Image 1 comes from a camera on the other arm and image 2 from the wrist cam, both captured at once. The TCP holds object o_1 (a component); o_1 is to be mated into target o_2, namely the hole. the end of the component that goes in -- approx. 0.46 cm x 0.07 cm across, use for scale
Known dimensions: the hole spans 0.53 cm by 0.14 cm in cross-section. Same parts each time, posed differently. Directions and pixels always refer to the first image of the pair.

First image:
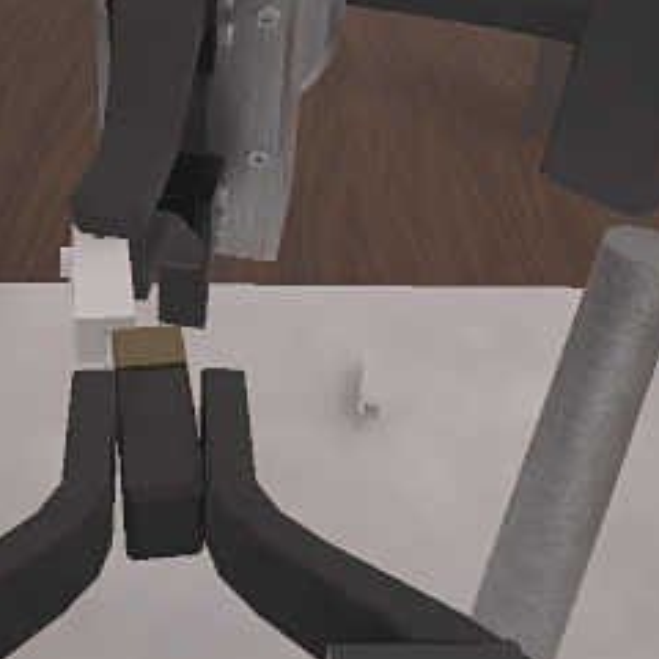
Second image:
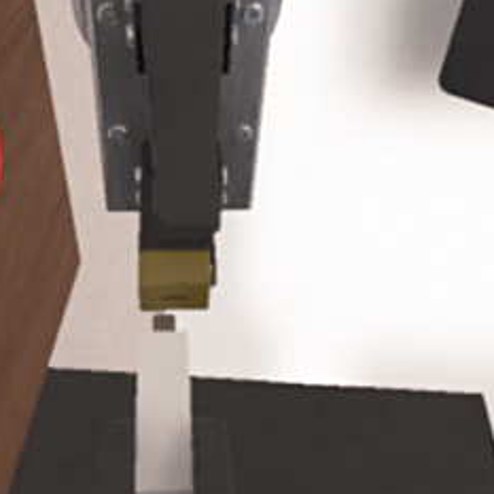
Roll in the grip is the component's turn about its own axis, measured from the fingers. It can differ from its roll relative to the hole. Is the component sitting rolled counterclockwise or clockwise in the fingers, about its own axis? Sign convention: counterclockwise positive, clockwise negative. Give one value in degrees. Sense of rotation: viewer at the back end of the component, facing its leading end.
+2
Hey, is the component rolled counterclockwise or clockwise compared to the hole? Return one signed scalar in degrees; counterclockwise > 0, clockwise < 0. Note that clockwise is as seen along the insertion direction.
+1
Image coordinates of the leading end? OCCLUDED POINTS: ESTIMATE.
[108, 372]
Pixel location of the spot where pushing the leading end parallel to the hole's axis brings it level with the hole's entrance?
[108, 372]

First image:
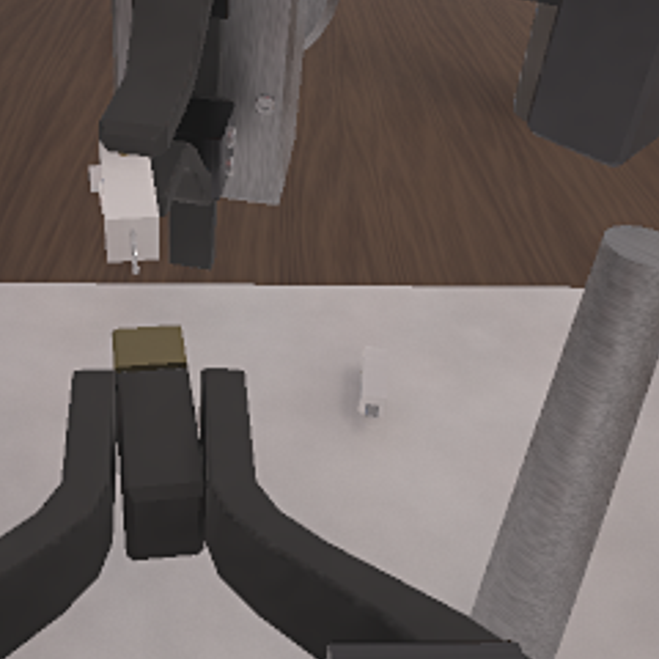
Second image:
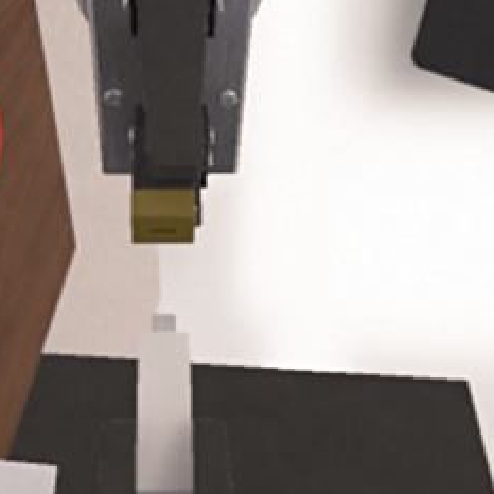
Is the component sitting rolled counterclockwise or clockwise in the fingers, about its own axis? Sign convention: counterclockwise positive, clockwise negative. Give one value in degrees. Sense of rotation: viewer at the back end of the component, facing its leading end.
0
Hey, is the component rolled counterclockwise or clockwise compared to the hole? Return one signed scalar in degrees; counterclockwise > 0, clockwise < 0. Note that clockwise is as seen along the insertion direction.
0
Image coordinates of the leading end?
[135, 264]
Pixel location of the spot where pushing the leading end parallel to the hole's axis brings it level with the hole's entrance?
[146, 359]

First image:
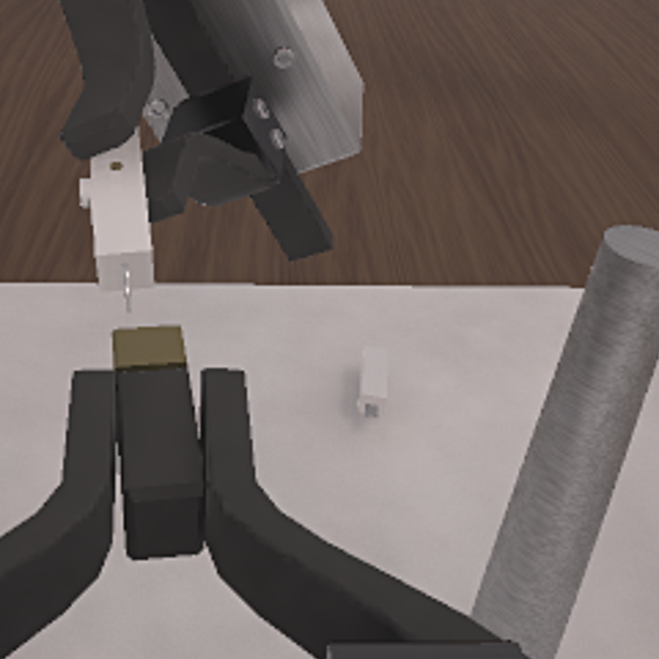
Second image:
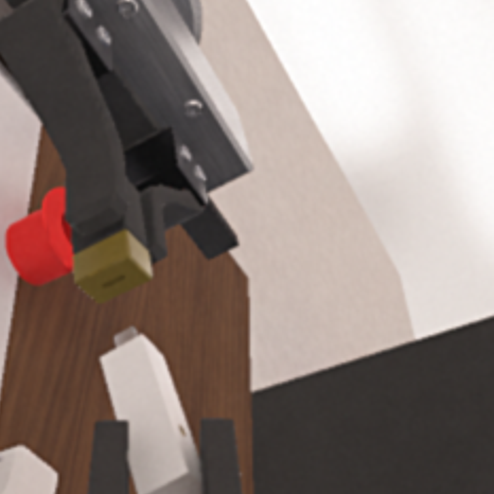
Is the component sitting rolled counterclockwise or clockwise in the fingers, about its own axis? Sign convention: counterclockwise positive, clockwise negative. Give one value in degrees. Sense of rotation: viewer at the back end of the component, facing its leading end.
+27
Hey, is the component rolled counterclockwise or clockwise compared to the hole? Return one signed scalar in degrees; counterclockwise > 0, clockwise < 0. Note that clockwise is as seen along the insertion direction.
-3
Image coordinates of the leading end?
[128, 304]
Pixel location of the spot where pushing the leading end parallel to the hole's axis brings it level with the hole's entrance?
[134, 360]

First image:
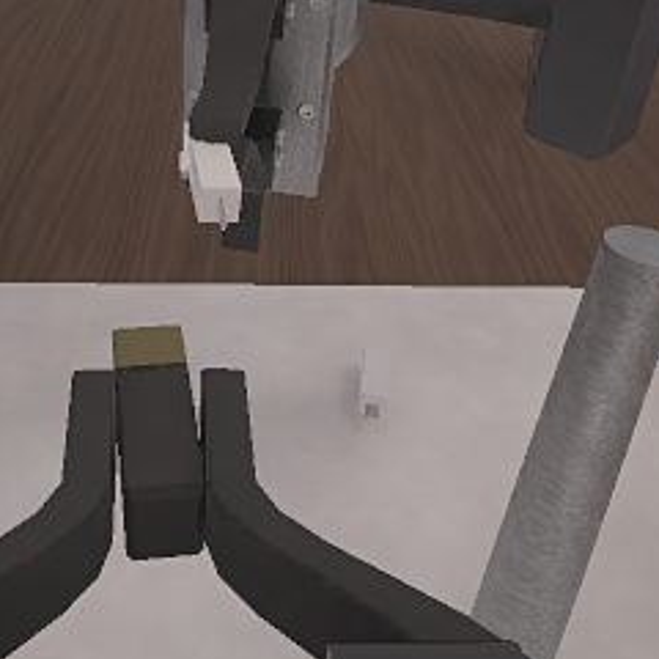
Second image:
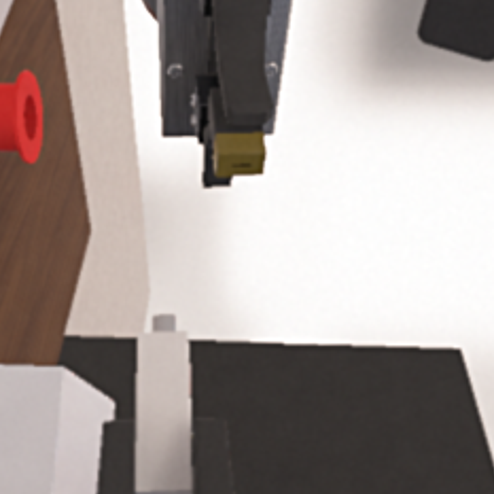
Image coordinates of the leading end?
[224, 222]
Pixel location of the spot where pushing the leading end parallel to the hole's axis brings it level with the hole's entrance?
[283, 453]

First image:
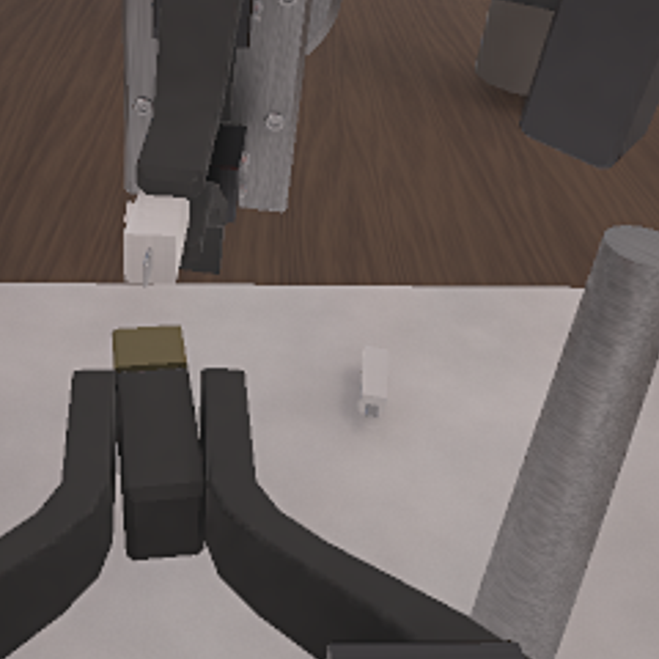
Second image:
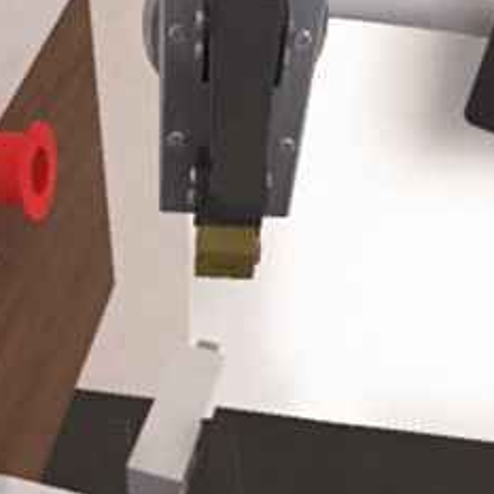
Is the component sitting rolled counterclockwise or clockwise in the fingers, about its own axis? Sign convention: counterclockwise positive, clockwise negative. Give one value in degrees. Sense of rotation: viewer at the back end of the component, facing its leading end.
-3
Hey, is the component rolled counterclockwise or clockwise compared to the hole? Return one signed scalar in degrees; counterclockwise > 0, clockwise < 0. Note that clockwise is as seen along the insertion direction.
0
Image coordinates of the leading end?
[144, 276]
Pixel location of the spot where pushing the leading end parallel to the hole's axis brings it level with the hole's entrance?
[157, 373]
